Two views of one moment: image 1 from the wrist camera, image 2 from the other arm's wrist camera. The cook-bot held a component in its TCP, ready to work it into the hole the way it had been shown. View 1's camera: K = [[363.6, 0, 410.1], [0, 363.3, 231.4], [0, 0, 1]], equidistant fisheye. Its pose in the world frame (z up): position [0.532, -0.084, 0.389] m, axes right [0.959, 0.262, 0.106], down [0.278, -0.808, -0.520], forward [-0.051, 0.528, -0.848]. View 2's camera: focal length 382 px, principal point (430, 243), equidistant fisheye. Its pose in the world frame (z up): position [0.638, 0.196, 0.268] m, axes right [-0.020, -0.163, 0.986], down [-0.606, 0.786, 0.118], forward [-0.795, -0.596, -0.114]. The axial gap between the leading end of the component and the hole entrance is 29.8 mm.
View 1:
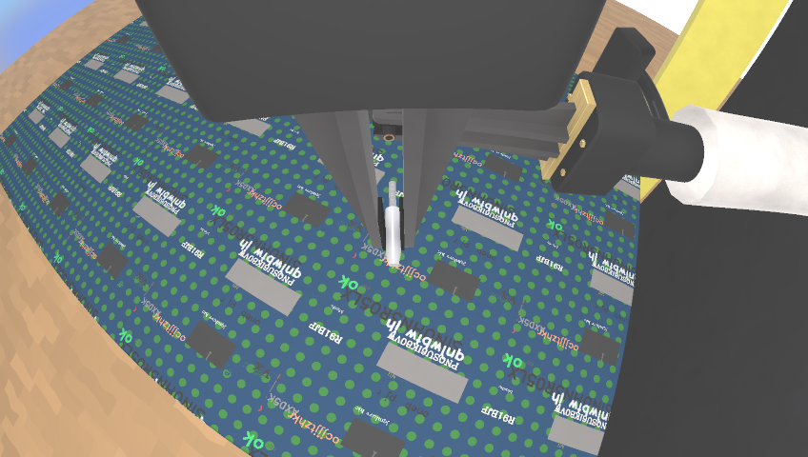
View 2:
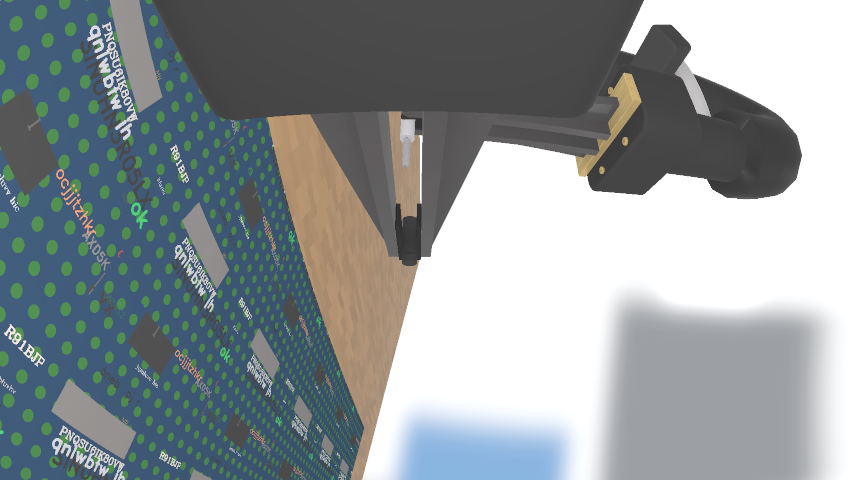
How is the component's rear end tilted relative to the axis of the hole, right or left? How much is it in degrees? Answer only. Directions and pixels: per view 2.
1° right
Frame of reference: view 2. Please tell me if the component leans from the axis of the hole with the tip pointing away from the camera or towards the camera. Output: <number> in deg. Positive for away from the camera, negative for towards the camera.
0
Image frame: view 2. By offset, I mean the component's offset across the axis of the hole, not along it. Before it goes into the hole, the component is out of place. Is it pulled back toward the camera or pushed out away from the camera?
Pulled back
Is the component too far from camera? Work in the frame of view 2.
No
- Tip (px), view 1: (392, 181)
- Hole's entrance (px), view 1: (389, 137)
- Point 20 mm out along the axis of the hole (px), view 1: (389, 165)
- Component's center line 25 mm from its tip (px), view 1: (392, 221)
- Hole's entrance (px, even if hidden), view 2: (410, 218)
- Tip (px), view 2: (405, 166)
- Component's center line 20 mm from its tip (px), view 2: (407, 136)
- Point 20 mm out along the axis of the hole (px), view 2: (410, 183)
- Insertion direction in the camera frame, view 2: [0.01, 0.94, -0.33]
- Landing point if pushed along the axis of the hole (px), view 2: (404, 217)
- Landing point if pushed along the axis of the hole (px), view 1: (391, 140)
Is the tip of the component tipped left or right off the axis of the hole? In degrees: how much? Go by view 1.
0°
